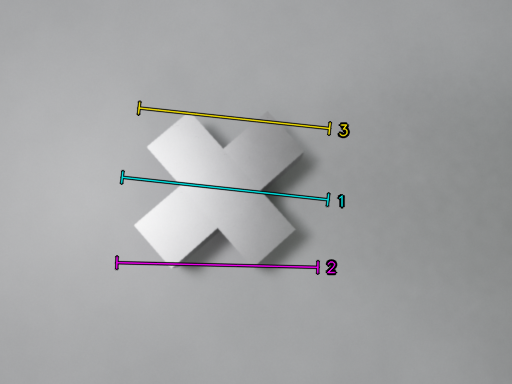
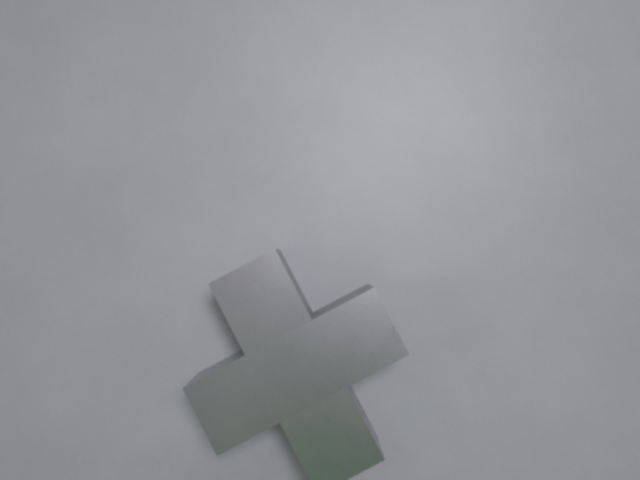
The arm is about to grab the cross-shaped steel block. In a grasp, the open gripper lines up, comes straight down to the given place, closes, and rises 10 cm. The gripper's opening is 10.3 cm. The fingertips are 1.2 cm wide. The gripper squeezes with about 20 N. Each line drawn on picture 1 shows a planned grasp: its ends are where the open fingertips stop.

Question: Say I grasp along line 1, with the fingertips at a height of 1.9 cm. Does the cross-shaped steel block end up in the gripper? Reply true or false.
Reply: true
